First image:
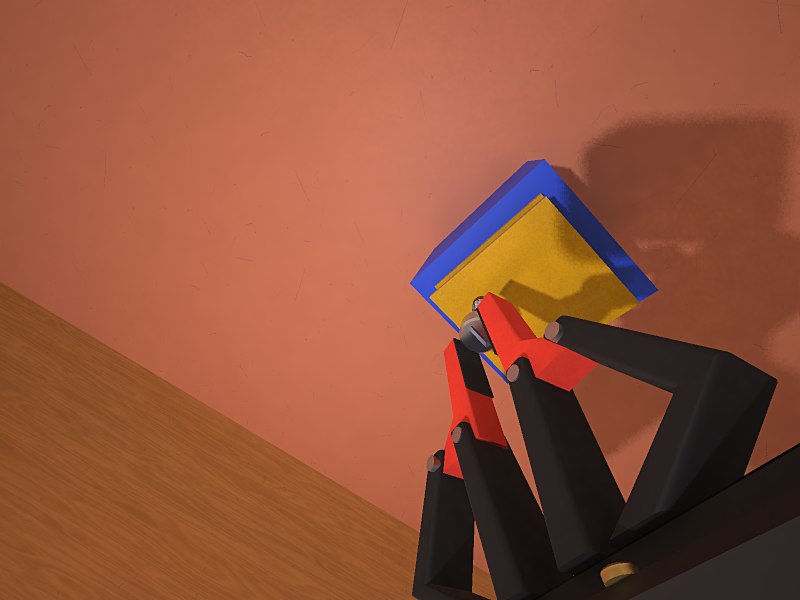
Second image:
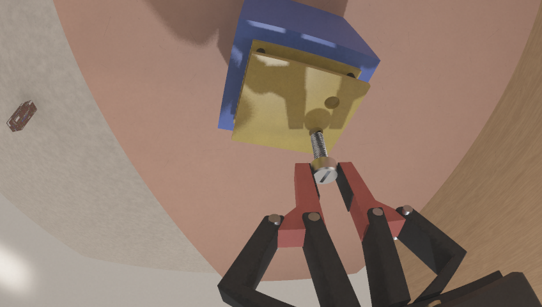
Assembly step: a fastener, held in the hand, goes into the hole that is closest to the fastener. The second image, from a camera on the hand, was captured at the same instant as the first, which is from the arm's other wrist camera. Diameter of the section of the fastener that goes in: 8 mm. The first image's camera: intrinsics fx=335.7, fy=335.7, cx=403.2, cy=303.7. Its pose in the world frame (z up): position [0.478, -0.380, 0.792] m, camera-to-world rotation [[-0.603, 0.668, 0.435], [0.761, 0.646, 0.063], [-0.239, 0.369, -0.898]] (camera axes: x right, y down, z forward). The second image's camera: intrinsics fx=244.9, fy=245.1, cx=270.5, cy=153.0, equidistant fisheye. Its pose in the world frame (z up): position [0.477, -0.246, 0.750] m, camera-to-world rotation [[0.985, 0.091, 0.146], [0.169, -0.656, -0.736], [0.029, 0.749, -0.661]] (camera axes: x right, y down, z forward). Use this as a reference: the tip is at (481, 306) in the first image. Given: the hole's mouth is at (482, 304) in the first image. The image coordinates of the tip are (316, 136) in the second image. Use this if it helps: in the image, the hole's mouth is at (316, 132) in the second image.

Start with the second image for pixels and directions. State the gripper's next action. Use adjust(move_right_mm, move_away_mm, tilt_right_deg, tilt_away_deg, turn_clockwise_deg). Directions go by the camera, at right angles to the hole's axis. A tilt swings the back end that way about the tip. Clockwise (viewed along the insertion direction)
adjust(0.1, -0.4, 0, 0, 0)
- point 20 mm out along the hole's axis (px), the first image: (481, 322)
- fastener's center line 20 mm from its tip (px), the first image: (480, 325)
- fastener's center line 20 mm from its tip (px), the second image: (322, 161)
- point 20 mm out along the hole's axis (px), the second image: (321, 157)
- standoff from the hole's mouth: 0.003 m
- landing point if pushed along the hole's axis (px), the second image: (315, 133)
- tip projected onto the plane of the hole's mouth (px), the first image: (481, 304)
